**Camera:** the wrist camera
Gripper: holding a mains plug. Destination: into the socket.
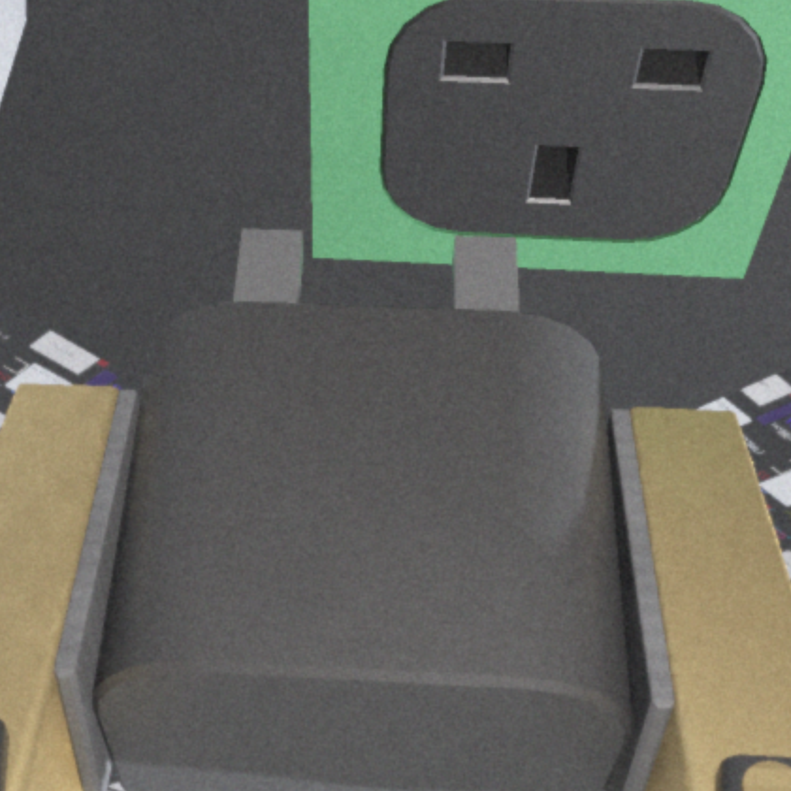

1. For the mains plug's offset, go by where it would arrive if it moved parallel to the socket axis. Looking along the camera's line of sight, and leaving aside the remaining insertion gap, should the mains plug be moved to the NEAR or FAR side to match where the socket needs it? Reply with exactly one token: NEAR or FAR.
NEAR

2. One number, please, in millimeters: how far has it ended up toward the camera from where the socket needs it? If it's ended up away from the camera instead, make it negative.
-0.7 mm

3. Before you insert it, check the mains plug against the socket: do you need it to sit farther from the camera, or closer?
Closer

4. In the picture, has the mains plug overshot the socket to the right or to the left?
It has overshot to the left.

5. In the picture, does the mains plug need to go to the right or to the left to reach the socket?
It needs to go to the right.

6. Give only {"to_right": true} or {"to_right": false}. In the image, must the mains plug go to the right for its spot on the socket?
{"to_right": true}
